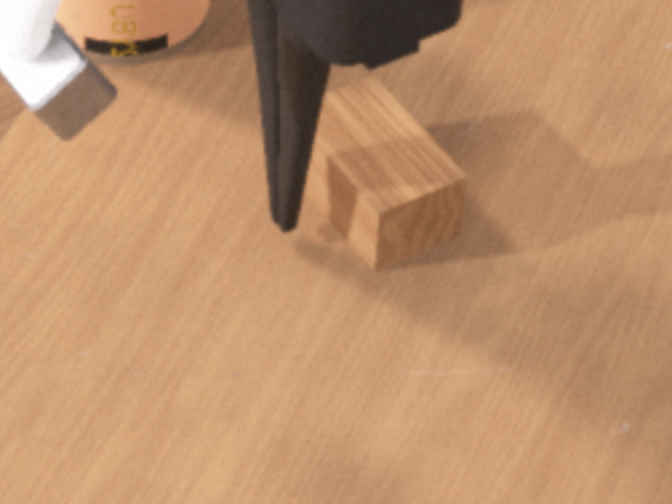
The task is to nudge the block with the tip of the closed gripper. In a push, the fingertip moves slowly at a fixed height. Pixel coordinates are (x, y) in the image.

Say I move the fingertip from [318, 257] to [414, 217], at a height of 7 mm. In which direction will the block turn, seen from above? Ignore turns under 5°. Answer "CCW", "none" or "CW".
CCW
